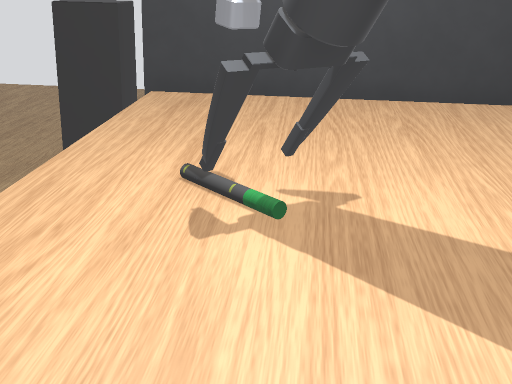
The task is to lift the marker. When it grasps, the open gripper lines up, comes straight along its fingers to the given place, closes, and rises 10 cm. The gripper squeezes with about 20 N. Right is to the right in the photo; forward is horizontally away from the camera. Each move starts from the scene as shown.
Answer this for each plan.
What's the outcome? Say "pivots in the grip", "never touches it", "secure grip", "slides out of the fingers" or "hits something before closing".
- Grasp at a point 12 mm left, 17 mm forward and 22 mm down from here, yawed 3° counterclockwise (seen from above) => never touches it
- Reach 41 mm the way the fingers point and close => secure grip
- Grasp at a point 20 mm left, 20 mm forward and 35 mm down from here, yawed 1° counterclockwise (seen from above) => secure grip
